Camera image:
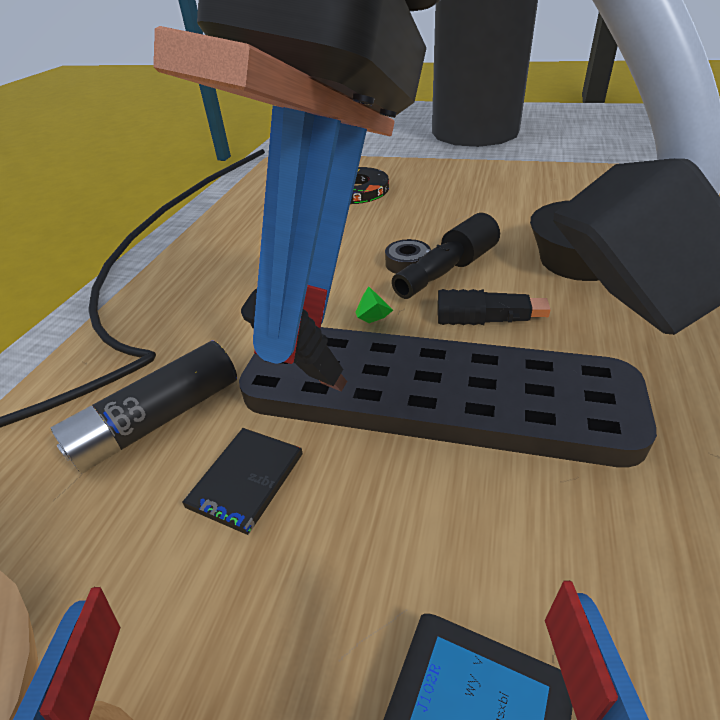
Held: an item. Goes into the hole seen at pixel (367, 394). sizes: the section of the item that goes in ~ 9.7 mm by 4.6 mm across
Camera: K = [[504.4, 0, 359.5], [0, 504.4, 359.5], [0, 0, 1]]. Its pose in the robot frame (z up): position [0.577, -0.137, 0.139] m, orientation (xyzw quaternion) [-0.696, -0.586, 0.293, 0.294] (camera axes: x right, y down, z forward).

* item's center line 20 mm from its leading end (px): (313,358)
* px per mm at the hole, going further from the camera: 1.8
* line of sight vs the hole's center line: 45.1 degrees
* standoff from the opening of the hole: 11 mm
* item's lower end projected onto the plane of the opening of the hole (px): (337,403)
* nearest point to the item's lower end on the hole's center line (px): (366,374)
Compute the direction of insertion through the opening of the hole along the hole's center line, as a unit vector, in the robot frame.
[0.00, 0.00, -1.00]
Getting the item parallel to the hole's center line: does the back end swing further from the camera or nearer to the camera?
further
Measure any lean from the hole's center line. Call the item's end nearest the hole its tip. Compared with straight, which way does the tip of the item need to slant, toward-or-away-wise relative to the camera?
Toward the camera
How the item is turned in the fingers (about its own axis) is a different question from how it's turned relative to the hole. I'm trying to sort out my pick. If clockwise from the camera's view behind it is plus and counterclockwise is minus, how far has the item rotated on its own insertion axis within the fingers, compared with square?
30.9°
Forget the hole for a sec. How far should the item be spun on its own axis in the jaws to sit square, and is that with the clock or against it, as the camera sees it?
30.9 degrees against the clock
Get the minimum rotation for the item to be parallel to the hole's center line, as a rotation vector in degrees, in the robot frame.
[-19, -16, 0]
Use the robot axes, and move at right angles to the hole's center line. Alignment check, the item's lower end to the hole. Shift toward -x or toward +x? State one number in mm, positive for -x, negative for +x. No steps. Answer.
2
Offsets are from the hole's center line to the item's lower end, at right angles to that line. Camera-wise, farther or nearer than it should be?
Nearer
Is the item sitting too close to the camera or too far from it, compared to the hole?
Too close
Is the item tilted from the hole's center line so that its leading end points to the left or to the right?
right
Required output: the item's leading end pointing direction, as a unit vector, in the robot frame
[-0.27, 0.32, -0.91]
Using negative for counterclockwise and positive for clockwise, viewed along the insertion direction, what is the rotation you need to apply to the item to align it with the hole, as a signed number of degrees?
-20.6°
